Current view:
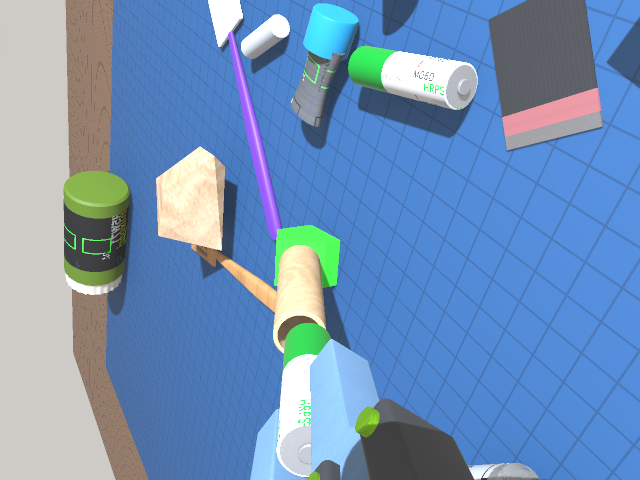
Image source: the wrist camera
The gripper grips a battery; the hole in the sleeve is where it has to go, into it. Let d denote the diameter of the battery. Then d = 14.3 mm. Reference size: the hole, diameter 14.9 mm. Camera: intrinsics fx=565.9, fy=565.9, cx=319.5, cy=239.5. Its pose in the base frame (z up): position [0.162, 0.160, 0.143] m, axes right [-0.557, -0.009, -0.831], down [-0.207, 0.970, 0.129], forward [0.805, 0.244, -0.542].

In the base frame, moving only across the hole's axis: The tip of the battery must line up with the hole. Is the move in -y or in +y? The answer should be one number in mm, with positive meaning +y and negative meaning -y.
+6
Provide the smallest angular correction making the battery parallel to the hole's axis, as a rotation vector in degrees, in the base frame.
[-1, 0, -2]
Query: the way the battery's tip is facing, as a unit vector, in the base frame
[0.84, -0.05, -0.54]
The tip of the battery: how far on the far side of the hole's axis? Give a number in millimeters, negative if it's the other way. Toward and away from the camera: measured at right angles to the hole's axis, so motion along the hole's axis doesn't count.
-6
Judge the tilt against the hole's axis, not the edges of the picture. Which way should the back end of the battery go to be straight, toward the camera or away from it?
Away from the camera, by 2°.
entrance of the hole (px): (299, 335)
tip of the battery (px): (308, 343)
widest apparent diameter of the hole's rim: 45 px
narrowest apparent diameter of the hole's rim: 39 px
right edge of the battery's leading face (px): (331, 343)
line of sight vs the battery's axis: 28°
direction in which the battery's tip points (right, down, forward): [-0.02, -0.29, 0.96]
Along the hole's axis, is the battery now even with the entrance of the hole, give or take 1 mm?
no
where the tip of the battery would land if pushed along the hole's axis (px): (307, 318)
